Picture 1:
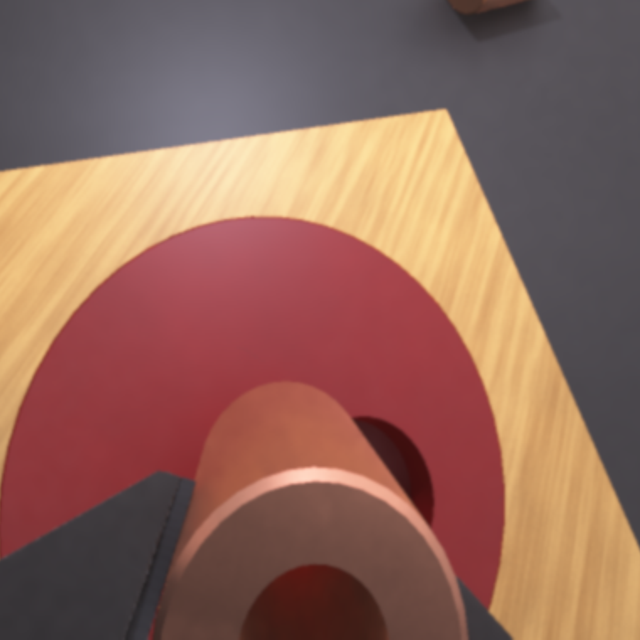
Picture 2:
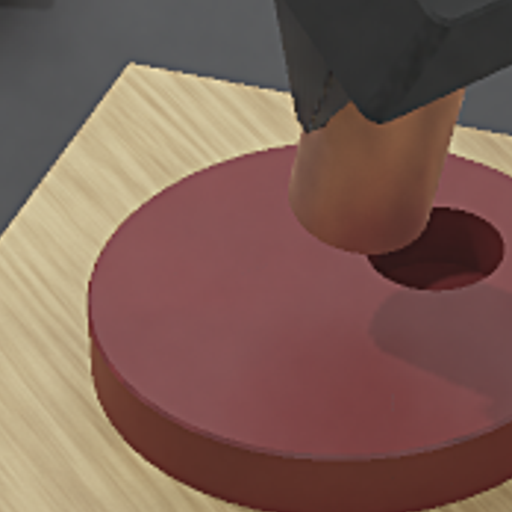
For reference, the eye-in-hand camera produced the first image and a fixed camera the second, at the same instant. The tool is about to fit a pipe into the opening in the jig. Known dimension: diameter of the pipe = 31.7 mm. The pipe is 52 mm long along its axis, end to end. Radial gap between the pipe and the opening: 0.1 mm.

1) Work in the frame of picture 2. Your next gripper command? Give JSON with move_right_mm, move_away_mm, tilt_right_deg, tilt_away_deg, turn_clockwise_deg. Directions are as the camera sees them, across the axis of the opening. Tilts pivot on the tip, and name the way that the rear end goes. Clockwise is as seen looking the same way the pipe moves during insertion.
{"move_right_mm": 17.0, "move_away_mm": 16.7, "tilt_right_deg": -10, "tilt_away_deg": 12, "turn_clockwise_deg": 0}
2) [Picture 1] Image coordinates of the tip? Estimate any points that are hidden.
(283, 472)
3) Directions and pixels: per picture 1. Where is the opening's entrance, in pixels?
(368, 493)
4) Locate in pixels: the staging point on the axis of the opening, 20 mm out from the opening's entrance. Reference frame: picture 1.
(394, 500)
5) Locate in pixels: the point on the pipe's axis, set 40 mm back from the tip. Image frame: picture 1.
(303, 587)
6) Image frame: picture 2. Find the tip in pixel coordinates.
(359, 199)
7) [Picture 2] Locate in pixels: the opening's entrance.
(435, 248)
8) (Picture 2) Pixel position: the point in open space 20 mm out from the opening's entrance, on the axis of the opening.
(435, 176)
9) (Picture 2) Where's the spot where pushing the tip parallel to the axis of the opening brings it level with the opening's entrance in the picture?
(360, 293)
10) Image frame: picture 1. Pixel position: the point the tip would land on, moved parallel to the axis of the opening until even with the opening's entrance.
(268, 468)
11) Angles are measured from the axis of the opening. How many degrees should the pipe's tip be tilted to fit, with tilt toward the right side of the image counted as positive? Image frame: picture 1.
-4°
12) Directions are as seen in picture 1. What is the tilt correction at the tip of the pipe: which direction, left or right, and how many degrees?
Left, 4°
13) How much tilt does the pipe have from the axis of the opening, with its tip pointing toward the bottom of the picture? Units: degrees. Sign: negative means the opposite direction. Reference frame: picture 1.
-15
